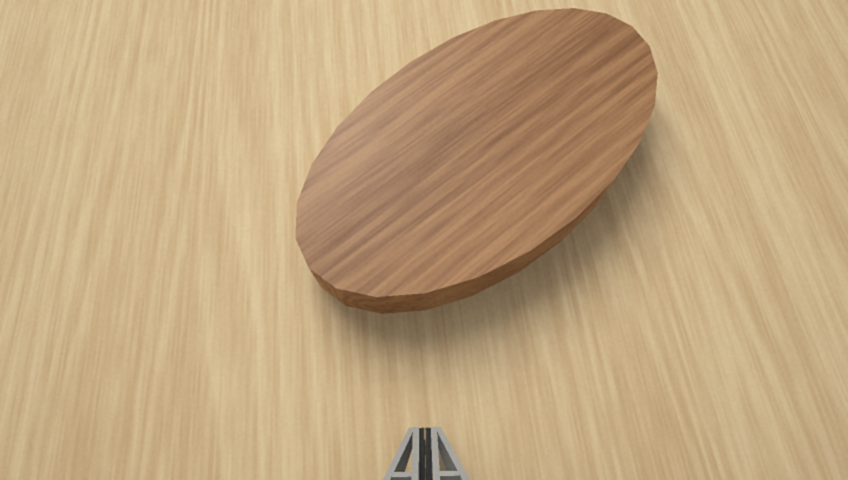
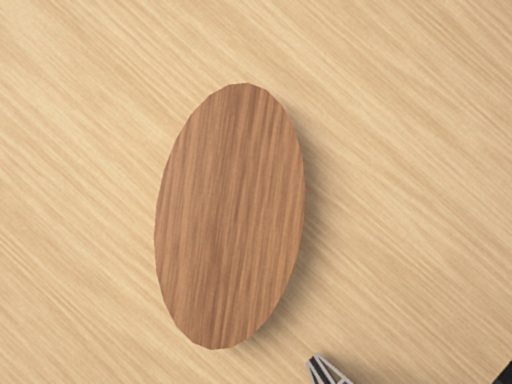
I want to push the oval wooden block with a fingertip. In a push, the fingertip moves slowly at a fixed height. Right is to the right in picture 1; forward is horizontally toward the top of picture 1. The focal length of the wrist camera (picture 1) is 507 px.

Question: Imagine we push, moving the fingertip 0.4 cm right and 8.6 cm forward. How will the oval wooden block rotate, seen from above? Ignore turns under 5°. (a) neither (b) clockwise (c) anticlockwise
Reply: b

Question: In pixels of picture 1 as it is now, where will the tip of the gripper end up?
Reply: (434, 176)
